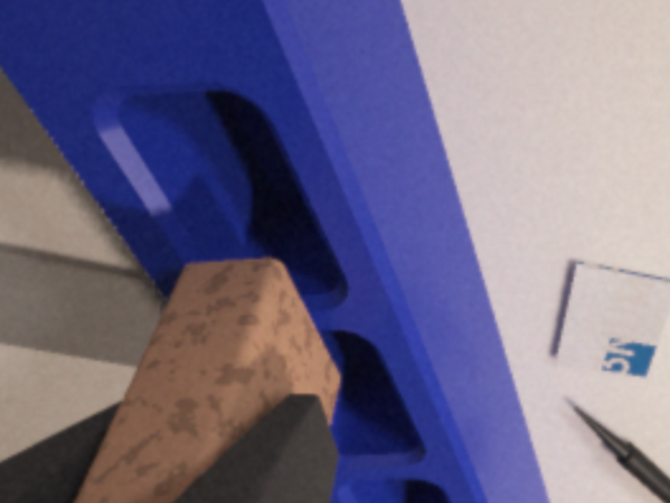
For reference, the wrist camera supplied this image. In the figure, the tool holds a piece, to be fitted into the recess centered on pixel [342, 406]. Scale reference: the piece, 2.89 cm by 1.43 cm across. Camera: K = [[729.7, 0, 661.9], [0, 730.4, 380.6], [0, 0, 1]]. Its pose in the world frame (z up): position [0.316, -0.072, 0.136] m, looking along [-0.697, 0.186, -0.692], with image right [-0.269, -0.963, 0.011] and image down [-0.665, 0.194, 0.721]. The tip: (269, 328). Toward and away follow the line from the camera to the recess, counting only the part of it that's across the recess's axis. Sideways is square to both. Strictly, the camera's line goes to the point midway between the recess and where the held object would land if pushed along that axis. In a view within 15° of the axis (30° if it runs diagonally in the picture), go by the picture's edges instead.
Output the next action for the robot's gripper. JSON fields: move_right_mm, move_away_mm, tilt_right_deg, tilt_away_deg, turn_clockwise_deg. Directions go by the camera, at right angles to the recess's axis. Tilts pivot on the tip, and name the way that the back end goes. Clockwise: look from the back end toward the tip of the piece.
{"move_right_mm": 15.8, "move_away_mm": 18.0, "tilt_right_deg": -7, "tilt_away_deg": 0, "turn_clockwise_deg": -3}
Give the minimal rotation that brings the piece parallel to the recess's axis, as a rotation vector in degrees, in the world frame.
[-5, 5, 0]
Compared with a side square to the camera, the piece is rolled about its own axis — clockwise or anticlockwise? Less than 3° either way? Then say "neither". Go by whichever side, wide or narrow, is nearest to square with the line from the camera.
Anticlockwise
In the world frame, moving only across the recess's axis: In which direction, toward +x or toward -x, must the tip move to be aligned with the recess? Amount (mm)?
-x, 23.7 mm
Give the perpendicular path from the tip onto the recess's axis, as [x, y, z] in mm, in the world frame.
[-23.7, 3.4, 0.0]
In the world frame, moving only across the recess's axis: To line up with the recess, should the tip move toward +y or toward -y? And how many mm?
+y, 3.4 mm
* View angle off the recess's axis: 52.0°
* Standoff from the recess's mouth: 4.2 mm
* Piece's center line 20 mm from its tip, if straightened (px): (219, 421)
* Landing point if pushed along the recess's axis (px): (278, 311)
